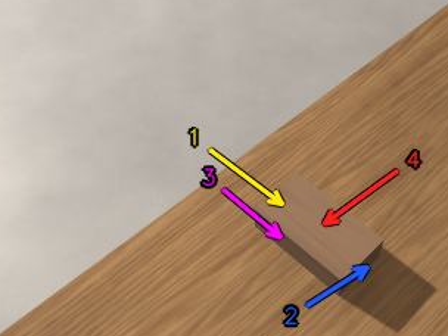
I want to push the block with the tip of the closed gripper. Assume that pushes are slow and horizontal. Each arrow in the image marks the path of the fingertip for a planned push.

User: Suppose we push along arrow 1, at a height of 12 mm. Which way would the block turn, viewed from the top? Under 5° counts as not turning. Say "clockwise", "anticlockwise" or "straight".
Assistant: straight
